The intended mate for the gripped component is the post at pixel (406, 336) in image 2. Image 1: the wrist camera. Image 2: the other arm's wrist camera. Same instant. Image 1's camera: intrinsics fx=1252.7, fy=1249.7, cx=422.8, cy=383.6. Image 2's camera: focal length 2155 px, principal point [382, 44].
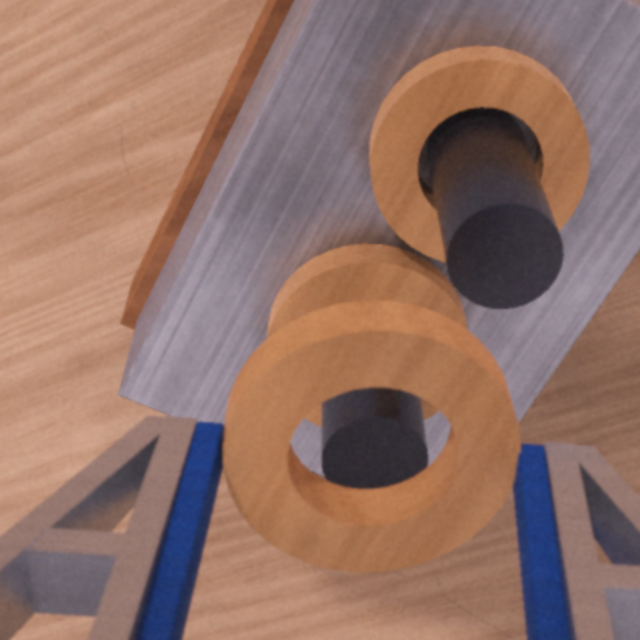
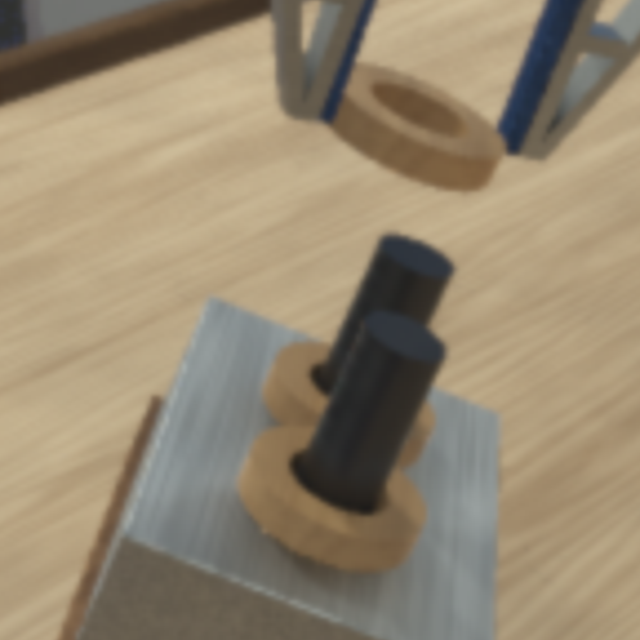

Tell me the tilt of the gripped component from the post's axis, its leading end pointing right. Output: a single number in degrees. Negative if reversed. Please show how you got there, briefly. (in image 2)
Leading end at [403, 143]
10 mm back along its center line: [435, 76]
If it were straight, that would be at [433, 76]
The difference has a component of 2.2 px right
At about 7.82 px/mm, that's 2.2 / 7.82 = 0.3 mm
Its back end leans asin(0.3 / 10) = 2° that way, so its leading end points left
=> -2

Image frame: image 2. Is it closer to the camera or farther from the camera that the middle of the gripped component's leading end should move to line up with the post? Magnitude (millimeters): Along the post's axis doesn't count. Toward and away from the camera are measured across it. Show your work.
Image 2: leading end at [403, 143], post at [406, 336]
Image 1: leading end at [369, 423], post at [375, 461]
Let g be the gap along the axis, d the offset away from image 2's camera, and s the offset to the right in image 2
s ≈ -10.4 mm
In image 2 it looks 22.2 mm out along the axis: 0.92 g + 0.4 d + 0.01 s = 22.2
In image 1 it looks -3.2 mm out along the axis: 0.59 g - 0.65 d + 0.48 s = -3.2
Solving: g = 18.2 mm, d = 13.8 mm
=> 13.8 mm closer

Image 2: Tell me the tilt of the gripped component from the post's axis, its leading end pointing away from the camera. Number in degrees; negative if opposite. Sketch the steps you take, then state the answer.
If it were straight, the gripped component would be seen about 71° from end-on
It's seen about 72° from end-on
Its back end leans 72 - 71 = 1° farther from the camera, so its leading end points closer to the camera
=> -1

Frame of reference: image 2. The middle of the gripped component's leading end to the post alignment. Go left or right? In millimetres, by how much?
10.4 mm right

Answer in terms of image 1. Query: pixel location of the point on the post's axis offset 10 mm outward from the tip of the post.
[378, 520]

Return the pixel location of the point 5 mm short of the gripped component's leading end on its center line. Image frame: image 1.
[373, 458]

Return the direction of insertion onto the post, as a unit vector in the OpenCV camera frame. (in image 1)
[-0.07, -0.53, 0.84]

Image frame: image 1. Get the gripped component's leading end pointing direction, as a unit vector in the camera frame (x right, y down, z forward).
[-0.10, -0.54, 0.84]

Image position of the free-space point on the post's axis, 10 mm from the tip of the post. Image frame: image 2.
[437, 268]

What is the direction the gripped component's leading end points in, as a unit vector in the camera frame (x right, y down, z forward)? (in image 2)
[-0.41, 0.87, 0.28]

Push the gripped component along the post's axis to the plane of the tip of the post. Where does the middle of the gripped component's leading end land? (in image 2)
[350, 264]

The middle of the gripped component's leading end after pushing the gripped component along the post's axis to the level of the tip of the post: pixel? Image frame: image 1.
[363, 318]
